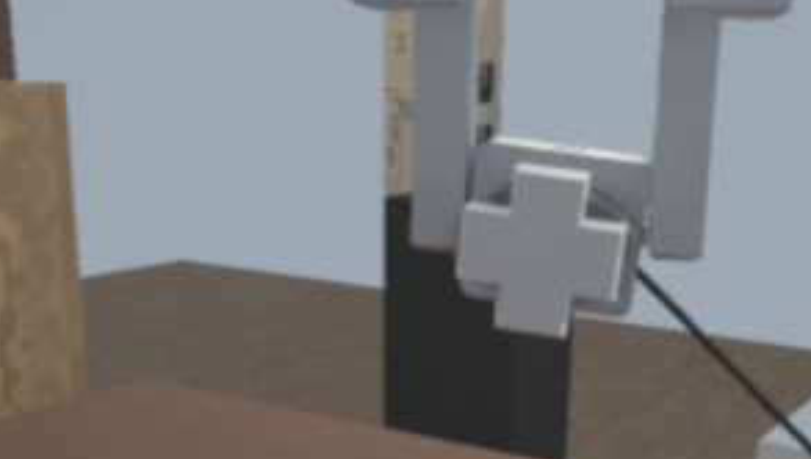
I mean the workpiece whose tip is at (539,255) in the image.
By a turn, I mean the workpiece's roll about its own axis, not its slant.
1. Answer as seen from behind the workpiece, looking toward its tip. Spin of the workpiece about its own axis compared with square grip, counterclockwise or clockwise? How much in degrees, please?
Counterclockwise, 5.7 degrees
